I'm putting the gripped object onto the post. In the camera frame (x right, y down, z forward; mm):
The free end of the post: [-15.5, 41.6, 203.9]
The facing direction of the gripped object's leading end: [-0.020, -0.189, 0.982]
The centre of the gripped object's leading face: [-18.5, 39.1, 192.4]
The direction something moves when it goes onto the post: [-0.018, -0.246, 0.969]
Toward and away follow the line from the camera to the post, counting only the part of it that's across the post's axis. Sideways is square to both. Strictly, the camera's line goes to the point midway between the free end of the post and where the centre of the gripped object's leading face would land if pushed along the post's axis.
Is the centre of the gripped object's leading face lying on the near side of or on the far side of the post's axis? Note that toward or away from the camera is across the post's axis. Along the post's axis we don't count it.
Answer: near side
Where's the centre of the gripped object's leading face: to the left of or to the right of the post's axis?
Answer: left
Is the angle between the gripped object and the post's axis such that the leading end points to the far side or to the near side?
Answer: far side
